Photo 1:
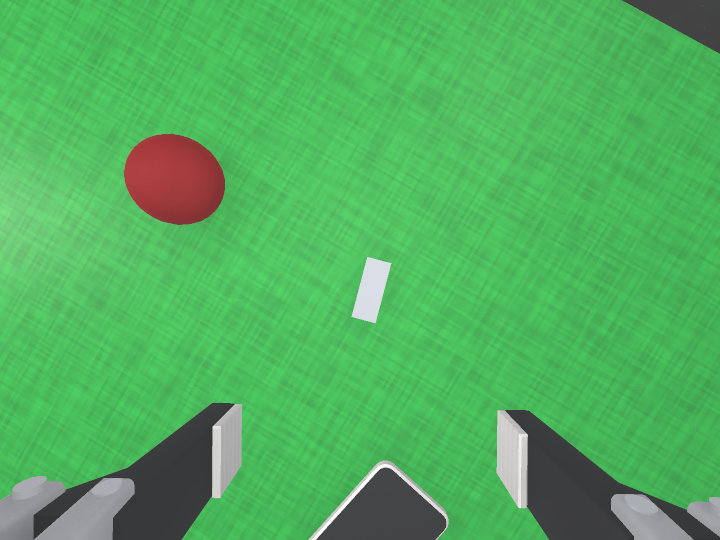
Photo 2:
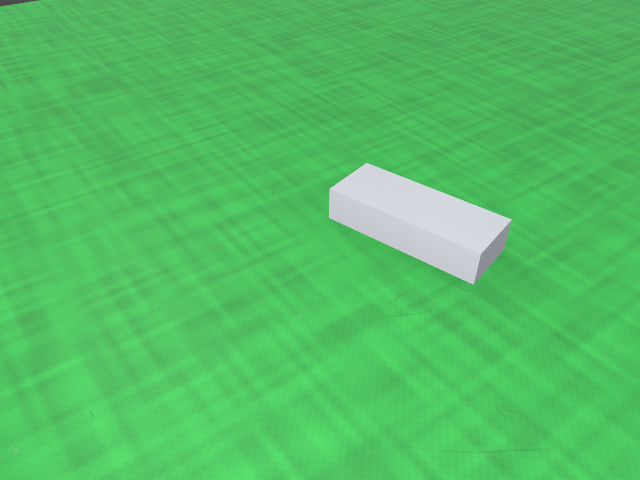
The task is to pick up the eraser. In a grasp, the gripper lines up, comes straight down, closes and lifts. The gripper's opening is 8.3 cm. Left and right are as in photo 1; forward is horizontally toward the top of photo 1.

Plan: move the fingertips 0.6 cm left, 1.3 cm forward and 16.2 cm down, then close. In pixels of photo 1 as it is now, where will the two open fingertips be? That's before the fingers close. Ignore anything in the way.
(312, 318) and (411, 319)

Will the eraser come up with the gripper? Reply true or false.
true
